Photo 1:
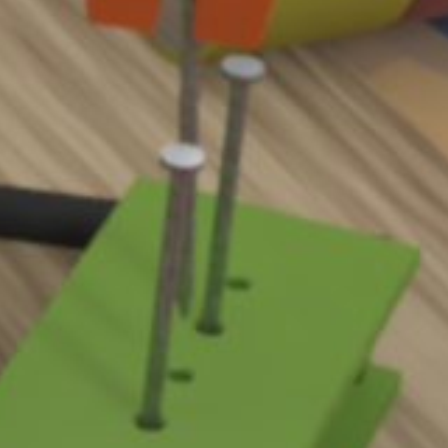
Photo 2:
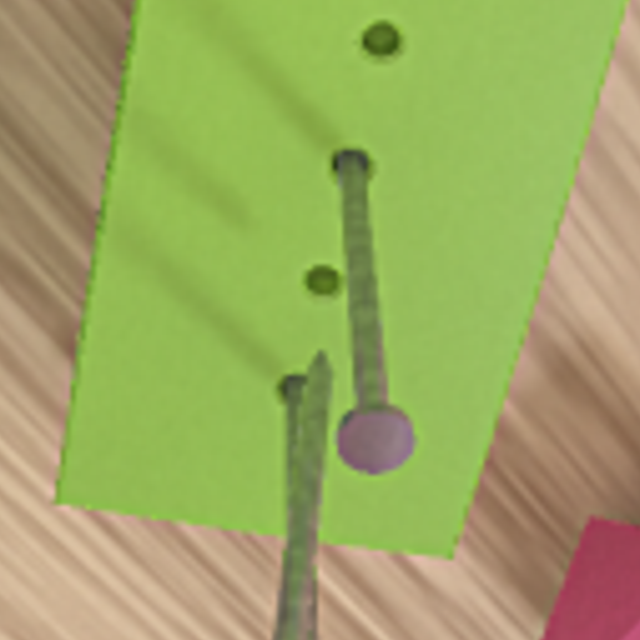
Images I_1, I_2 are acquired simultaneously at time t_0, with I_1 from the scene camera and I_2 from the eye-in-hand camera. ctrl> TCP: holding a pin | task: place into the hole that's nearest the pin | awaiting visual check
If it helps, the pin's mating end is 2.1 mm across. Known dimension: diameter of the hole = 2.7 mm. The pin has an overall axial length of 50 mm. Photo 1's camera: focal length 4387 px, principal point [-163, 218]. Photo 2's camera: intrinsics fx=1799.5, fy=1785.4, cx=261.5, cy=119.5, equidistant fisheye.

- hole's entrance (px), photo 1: [179, 373]
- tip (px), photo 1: [183, 320]
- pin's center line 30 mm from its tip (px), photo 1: [190, 69]
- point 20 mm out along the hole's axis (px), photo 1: [200, 215]
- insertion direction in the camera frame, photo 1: [-0.07, 0.85, 0.52]
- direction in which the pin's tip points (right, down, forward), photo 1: [0.02, 0.87, 0.49]
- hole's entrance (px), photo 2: [323, 284]
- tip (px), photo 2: [322, 350]
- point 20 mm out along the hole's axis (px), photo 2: [331, 445]
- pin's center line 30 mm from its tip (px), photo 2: [291, 624]
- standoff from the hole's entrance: 7.4 mm
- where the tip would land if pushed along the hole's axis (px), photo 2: [319, 295]
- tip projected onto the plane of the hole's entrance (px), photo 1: [176, 378]
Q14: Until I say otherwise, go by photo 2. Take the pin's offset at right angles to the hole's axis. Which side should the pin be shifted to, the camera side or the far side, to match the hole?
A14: The camera side, 1.0 mm.
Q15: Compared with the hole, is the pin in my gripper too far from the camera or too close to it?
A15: It's too far from the camera.
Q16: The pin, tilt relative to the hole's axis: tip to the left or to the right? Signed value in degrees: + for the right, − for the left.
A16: 5
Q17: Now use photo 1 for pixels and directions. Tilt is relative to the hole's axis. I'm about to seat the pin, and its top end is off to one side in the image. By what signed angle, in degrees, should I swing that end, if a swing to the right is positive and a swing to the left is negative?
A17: 5°
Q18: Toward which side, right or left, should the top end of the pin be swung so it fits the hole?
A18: right
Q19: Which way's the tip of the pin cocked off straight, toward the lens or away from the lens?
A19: Toward
